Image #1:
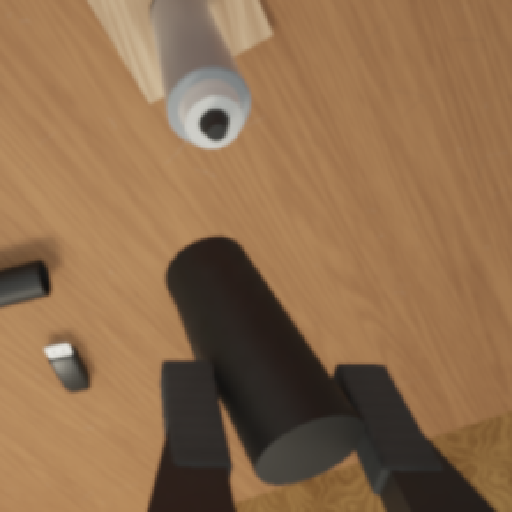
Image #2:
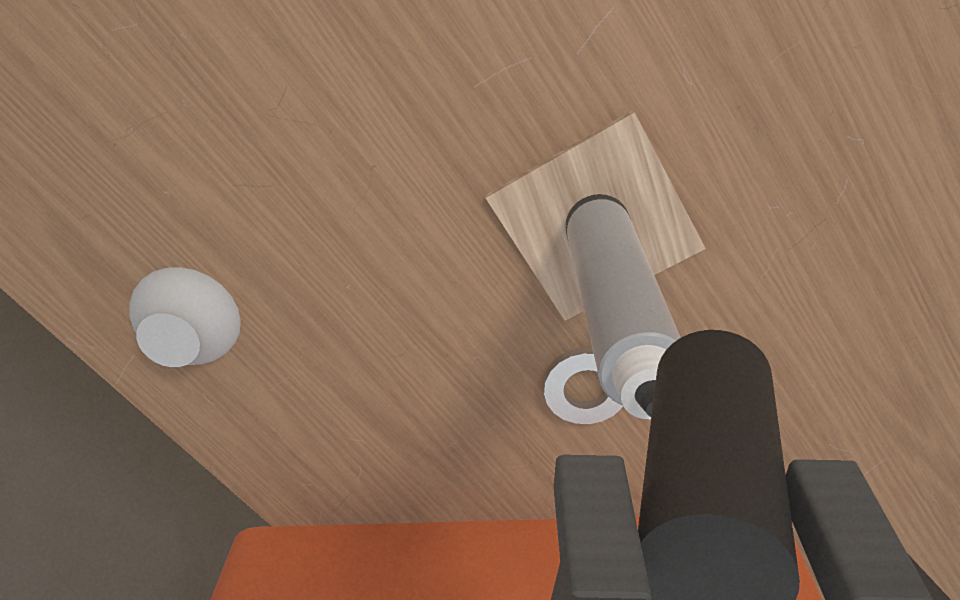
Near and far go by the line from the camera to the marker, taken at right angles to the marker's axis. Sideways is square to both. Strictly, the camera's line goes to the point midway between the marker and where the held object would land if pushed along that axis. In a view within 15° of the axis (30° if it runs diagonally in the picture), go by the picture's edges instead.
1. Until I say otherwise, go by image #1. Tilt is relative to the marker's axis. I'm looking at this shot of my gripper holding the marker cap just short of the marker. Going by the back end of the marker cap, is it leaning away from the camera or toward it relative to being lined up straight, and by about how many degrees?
Away from the camera, 6°
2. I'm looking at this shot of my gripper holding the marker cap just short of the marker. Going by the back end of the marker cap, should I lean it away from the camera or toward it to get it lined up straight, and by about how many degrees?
Toward the camera, 6°
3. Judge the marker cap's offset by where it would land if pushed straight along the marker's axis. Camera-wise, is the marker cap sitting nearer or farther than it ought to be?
farther
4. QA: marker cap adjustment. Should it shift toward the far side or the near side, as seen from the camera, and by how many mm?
Near side, 21 mm
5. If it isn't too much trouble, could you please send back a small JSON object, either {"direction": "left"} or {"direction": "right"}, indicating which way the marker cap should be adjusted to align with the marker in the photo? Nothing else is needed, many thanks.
{"direction": "right"}
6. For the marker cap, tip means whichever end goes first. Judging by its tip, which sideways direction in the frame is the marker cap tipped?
Left
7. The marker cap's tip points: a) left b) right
a
